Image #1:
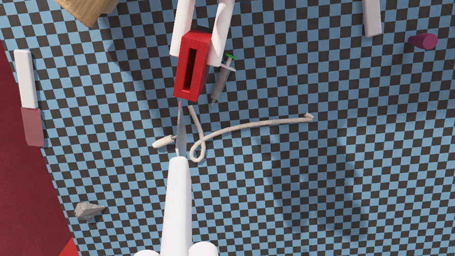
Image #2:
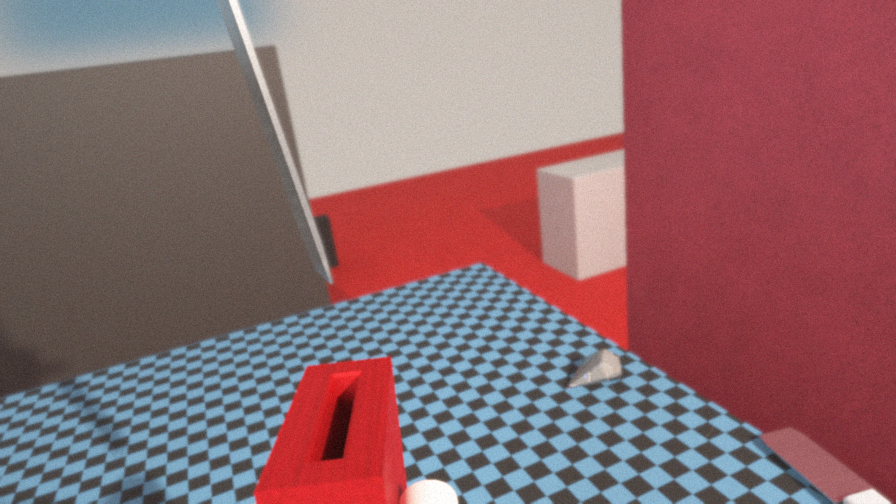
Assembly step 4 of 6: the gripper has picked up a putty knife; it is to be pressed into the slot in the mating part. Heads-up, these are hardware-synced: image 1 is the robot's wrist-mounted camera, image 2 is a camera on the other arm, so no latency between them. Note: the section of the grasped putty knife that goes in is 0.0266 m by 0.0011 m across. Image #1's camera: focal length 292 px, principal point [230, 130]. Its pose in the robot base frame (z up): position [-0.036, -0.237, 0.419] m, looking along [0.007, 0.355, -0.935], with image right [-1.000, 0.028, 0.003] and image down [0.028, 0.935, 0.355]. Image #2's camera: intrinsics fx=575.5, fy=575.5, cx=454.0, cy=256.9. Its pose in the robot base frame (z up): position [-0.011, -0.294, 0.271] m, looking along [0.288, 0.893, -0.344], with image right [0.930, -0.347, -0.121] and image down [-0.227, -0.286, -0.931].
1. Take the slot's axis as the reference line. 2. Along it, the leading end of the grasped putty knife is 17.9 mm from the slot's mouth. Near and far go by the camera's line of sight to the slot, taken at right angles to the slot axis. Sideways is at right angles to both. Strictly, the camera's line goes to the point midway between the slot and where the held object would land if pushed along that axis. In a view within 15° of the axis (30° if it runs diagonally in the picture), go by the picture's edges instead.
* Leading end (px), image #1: [183, 115]
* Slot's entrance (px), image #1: [189, 70]
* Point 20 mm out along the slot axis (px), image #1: [183, 79]
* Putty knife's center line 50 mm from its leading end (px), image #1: [181, 158]
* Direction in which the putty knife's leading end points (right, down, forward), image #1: [-0.12, -0.51, 0.85]
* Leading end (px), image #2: [323, 275]
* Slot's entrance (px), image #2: [337, 409]
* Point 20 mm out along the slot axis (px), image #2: [320, 300]
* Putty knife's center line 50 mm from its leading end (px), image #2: [238, 35]
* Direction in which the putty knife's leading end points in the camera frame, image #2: [0.28, 0.94, 0.21]
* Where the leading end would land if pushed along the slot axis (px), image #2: [335, 354]
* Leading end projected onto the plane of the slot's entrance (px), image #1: [188, 105]

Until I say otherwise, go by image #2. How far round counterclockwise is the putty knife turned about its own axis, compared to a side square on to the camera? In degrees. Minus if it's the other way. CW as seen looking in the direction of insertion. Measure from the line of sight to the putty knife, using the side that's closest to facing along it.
5

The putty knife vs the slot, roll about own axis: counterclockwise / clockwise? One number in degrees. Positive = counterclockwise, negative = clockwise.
17

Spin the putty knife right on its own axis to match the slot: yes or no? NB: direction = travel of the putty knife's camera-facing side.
No

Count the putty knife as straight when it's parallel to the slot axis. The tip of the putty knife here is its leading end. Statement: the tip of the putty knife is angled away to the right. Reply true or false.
true

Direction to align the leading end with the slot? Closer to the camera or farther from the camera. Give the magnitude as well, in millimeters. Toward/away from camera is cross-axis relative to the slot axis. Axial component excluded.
Closer, 26.4 mm

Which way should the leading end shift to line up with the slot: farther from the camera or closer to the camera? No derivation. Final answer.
Closer

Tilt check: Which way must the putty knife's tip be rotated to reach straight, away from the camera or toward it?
The tip must be rotated 3° away from the camera.

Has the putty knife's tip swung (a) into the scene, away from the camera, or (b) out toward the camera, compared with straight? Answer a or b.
b

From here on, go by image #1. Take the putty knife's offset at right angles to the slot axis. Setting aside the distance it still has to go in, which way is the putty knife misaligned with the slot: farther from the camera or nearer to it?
Farther

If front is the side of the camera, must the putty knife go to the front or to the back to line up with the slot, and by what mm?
To the front, 23.6 mm.
